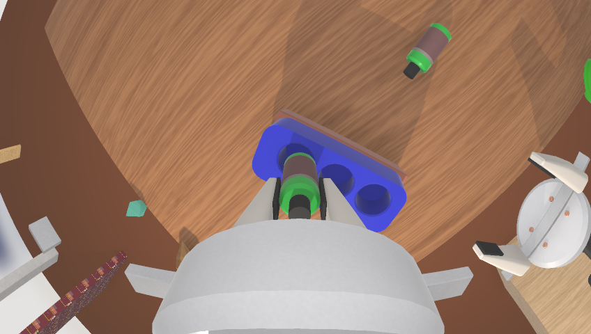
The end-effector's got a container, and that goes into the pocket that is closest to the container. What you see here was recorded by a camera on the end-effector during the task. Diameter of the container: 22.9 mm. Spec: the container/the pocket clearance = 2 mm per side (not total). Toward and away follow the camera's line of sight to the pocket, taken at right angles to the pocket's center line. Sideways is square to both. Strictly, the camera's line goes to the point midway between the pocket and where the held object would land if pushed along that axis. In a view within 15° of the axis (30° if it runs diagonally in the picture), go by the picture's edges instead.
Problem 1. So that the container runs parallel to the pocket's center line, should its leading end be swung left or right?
right
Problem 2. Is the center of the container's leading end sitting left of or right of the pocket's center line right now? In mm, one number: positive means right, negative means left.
5
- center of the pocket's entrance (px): [295, 161]
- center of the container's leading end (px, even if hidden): [299, 166]
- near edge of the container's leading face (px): [306, 155]
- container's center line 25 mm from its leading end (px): [299, 182]
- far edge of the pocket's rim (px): [287, 175]
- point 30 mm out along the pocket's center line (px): [284, 178]
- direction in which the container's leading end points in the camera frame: [0.02, -0.42, 0.91]
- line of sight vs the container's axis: 24.4°
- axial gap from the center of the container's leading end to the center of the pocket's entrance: 4 mm
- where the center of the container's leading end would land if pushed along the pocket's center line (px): [301, 164]
